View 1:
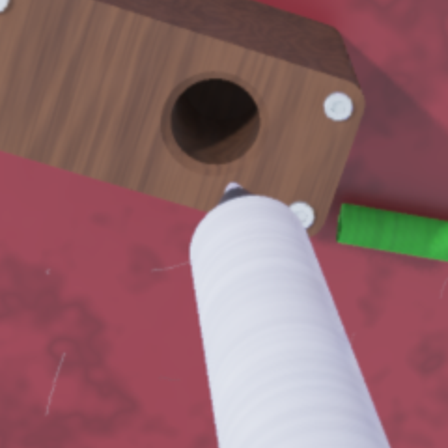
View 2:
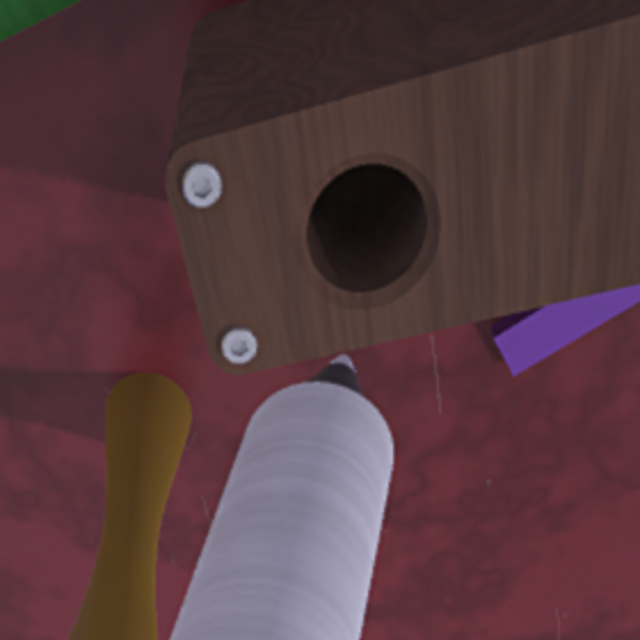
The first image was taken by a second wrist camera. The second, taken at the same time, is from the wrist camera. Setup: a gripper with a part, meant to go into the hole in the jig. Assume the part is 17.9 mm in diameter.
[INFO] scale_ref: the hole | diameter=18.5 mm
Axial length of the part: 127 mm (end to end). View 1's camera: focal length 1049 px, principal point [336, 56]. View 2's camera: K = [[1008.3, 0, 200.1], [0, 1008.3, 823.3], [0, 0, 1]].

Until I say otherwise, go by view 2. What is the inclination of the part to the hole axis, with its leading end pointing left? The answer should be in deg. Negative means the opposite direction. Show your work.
Leading end at [343, 361]
50 mm back along its center line: [278, 596]
If it were straight, that would be at [362, 605]
The difference has a component of 82.0 px left
At about 9.8 px/mm, that's 82.0 / 9.8 = 8.4 mm
Its rear end leans asin(8.4 / 50) = 10° that way, so its leading end points right
Answer: -10

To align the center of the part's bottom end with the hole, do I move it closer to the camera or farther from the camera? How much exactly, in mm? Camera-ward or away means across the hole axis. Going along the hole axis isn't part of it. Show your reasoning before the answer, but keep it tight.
View 2: leading end at [343, 361], hole at [366, 236]
View 1: leading end at [232, 187], hole at [214, 124]
Let g be the gap along the axis, d the offset away from view 2's camera, and s the offset to the right in view 2
s ≈ -5.0 mm
In view 2 it looks 13.6 mm out along the axis: 0.38 g + 0.93 d + 0.03 s = 13.6
In view 1 it looks 10.1 mm out along the axis: 0.27 g - 0.95 d - 0.15 s = 10.1
Solving: g = 35.5 mm, d = 0.3 mm
Answer: 0.3 mm closer

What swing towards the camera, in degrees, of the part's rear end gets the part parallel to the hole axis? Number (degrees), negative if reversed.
-2
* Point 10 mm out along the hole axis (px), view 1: [212, 138]
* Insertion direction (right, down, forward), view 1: [-0.06, -0.20, 0.98]
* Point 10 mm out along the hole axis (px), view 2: [370, 264]
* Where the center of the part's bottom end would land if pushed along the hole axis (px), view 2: [334, 245]
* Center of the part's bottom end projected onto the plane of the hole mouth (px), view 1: [238, 130]
